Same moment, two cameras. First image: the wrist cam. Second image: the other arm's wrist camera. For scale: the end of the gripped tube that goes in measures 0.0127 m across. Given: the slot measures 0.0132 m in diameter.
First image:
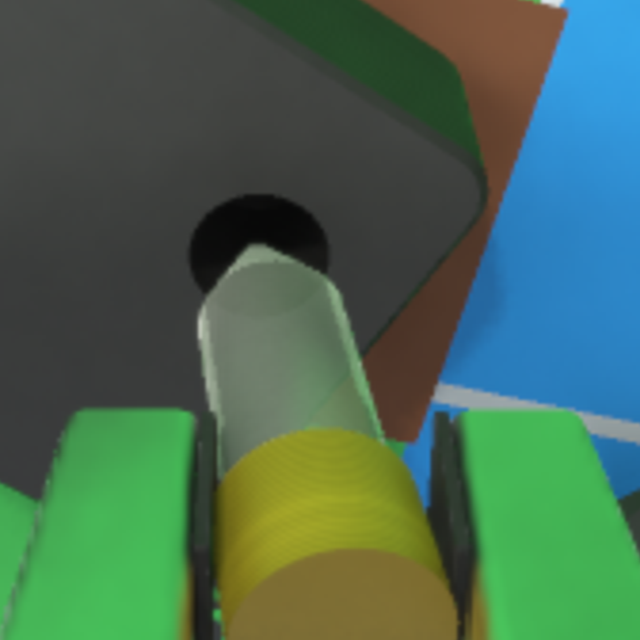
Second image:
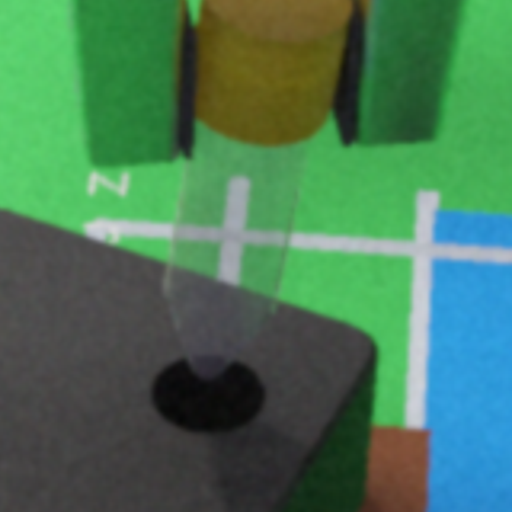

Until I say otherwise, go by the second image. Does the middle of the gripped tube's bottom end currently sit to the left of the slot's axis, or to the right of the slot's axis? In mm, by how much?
Left, 0.3 mm
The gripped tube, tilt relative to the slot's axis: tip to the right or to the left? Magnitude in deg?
Left, 6°
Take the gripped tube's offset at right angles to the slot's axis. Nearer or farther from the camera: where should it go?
nearer
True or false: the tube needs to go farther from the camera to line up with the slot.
False
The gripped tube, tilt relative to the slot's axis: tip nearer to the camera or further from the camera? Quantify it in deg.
Nearer, 1°
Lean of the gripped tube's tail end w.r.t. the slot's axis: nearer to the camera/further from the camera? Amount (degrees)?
Further, 1°
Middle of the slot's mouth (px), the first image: [259, 256]
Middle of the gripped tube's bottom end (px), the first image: [257, 260]
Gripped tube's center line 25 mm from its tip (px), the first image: [292, 414]
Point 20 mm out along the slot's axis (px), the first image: [257, 374]
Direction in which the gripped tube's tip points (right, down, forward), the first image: [-0.11, -0.51, 0.85]
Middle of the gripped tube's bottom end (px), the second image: [206, 369]
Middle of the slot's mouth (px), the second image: [208, 393]
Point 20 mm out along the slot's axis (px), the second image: [213, 259]
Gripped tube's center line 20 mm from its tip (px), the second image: [232, 233]
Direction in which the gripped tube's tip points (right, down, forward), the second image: [-0.13, 0.65, 0.75]
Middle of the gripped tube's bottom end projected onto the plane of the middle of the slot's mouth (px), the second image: [205, 387]
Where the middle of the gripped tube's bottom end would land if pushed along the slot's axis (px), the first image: [257, 246]
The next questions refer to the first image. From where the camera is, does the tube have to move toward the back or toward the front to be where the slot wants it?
back
